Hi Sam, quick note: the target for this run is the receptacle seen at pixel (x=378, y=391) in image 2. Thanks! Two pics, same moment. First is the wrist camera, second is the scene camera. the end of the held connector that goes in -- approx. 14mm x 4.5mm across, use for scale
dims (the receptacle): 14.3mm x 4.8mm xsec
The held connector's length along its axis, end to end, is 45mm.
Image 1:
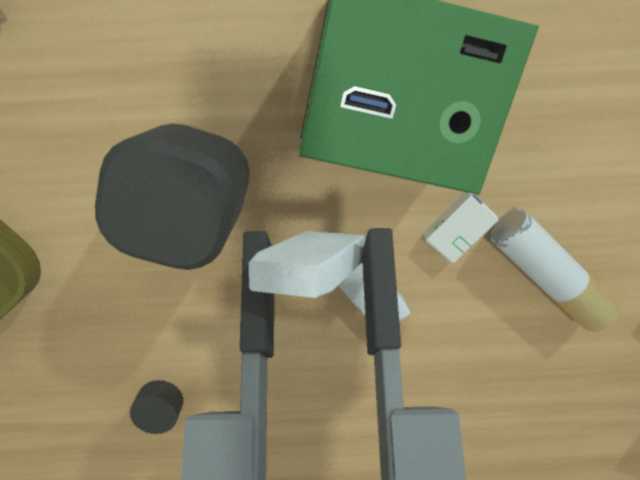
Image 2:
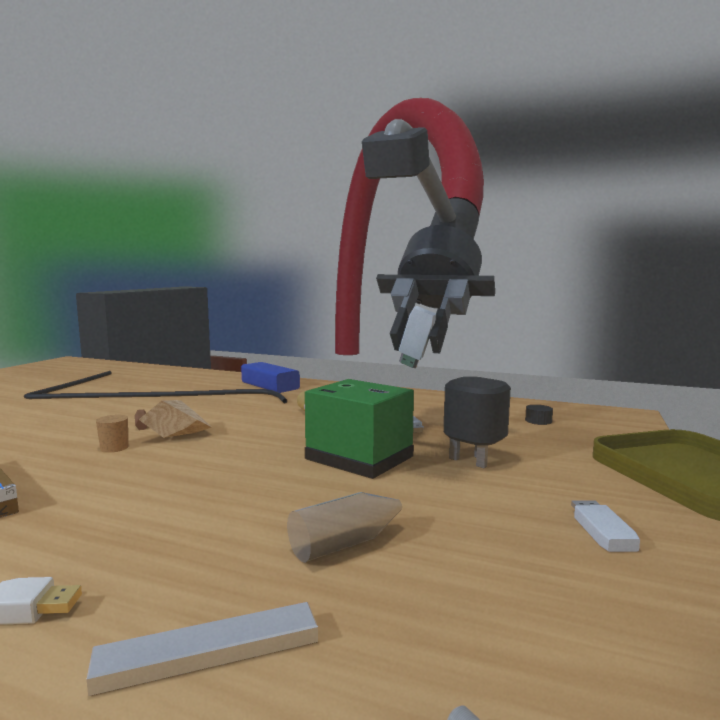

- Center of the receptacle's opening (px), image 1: (369,101)
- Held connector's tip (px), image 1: (342,240)
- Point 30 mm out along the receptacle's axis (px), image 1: (383,111)
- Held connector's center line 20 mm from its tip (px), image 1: (321,254)
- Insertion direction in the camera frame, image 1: [-0.01, -0.35, 0.94]
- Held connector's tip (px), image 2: (407,364)
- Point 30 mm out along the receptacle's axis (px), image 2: (378,348)
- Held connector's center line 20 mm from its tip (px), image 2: (414,341)
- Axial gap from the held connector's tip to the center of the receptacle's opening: 12.7 mm
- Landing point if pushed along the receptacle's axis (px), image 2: (407,381)
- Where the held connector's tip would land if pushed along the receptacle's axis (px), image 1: (340,226)
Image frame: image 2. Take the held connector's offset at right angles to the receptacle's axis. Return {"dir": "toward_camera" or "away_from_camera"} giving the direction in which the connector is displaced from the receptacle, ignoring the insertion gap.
{"dir": "away_from_camera"}
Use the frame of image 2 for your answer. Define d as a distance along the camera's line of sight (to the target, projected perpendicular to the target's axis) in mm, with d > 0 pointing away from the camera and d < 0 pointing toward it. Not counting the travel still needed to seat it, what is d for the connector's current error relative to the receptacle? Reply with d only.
33.7
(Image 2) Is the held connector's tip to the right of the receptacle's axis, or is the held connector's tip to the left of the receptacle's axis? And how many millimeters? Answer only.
Right, 20.9 mm
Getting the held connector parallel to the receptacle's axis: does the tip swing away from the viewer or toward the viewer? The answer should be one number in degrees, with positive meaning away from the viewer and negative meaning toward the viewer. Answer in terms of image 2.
-16
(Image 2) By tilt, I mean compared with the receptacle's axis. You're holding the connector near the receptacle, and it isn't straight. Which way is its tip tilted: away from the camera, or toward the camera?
away
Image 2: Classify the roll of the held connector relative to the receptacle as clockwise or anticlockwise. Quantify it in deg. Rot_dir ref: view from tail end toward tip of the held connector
Anticlockwise, 14 degrees
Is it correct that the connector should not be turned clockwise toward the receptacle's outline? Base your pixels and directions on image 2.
No
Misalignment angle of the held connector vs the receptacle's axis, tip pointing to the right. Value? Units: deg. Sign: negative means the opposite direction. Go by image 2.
-15
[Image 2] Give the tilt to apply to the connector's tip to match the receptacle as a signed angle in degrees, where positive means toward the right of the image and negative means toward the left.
+15°
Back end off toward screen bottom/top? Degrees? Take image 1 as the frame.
Toward screen top, 10°
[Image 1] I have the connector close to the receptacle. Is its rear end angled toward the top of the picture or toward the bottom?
Top
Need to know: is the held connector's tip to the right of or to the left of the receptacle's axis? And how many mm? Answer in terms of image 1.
Left, 7.9 mm
